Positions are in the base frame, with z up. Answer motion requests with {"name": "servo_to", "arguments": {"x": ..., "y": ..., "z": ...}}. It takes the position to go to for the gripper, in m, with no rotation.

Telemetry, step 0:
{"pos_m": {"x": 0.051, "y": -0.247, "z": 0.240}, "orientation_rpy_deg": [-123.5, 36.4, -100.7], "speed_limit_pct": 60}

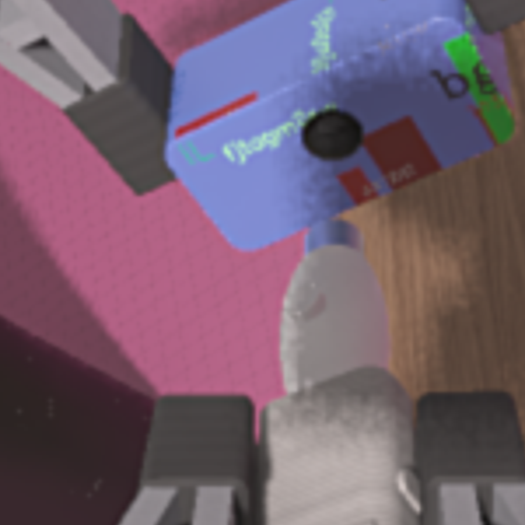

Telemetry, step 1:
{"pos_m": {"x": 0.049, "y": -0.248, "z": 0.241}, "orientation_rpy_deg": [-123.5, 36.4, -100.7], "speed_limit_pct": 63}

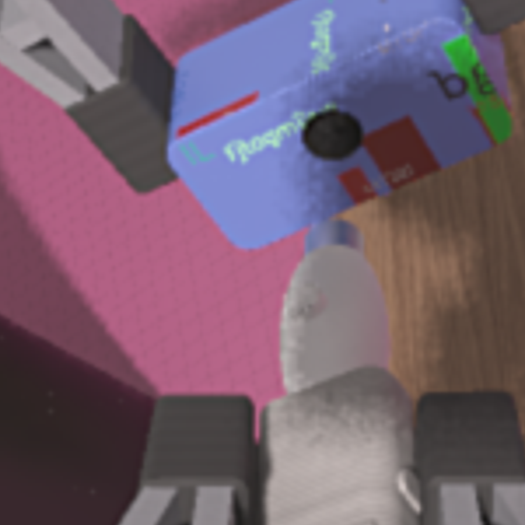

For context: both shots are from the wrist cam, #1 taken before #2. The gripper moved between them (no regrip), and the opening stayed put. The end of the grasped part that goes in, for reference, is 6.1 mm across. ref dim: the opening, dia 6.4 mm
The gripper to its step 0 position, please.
{"name": "servo_to", "arguments": {"x": 0.051, "y": -0.247, "z": 0.240}}
